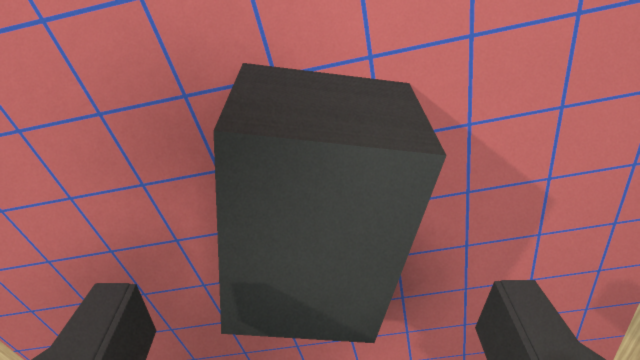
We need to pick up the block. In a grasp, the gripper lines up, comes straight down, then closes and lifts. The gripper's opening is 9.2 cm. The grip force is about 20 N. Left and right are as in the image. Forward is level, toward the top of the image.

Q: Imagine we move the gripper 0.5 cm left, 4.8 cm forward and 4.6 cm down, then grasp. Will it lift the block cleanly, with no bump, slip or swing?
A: No.
